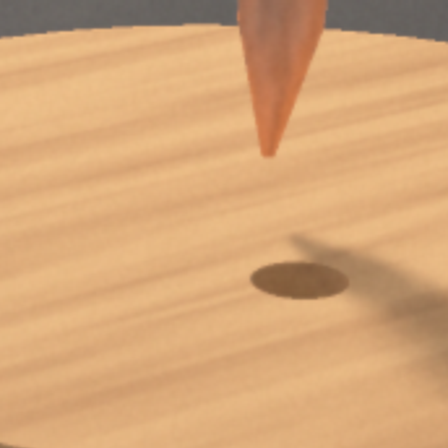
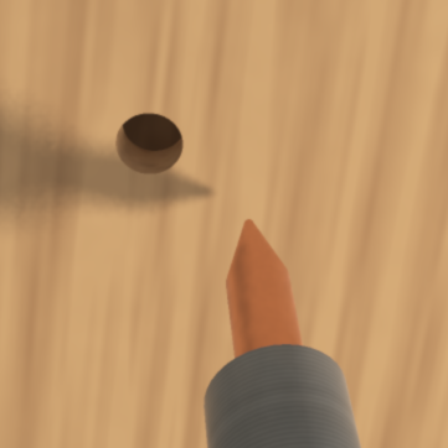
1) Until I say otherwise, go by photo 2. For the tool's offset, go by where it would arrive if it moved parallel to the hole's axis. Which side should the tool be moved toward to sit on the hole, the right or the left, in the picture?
left
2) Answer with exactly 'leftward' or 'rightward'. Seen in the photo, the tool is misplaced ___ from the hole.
rightward
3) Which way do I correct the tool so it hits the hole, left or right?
left
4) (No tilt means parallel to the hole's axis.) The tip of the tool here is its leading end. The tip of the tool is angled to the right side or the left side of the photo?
It is angled to the left side.
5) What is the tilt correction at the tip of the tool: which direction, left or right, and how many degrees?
Right, 6.8°
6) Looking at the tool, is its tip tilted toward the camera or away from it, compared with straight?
toward
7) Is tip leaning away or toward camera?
toward
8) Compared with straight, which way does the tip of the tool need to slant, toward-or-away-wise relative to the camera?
Away from the camera
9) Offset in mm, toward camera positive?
-5.6 mm
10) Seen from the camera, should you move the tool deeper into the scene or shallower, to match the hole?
Shallower
